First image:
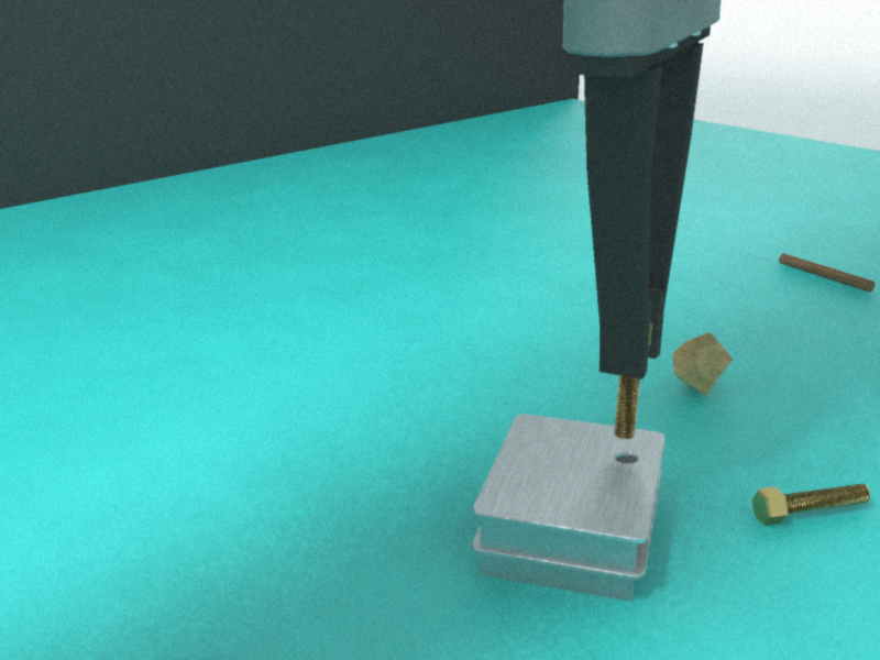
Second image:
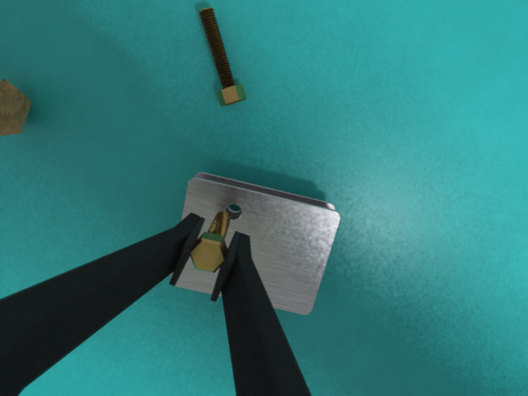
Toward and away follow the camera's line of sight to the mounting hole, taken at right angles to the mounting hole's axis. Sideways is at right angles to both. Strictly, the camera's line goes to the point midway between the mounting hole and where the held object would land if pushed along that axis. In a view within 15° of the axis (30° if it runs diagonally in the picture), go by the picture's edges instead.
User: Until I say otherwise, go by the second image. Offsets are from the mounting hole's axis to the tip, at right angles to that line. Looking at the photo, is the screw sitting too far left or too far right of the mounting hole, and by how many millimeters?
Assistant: Too far left, 4 mm
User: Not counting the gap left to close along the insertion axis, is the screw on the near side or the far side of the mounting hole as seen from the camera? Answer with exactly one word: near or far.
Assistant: far
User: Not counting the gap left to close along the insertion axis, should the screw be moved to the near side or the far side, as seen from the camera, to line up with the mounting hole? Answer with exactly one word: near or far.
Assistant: near
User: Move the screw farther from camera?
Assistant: No
